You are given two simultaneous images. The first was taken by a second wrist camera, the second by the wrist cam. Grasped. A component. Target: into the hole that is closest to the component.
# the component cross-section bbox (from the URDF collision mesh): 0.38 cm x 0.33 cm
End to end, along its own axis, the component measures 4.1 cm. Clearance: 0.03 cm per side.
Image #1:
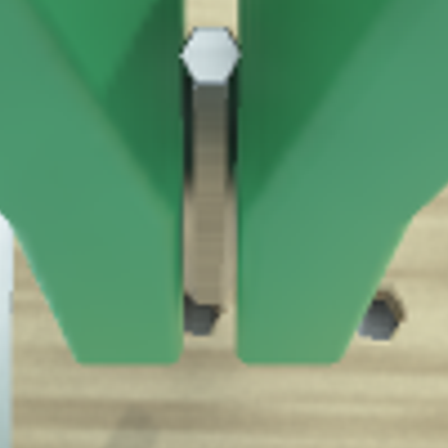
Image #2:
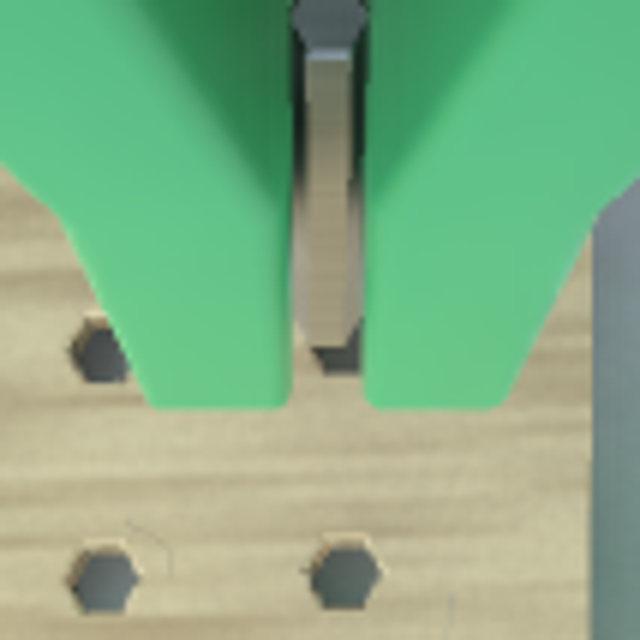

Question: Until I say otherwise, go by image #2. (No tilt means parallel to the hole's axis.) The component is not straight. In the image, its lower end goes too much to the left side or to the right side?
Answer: left

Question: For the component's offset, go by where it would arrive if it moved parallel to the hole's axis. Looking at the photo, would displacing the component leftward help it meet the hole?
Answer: No

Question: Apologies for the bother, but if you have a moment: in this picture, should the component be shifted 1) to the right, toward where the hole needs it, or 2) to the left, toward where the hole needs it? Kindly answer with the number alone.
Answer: 1

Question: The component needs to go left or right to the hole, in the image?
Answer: Right
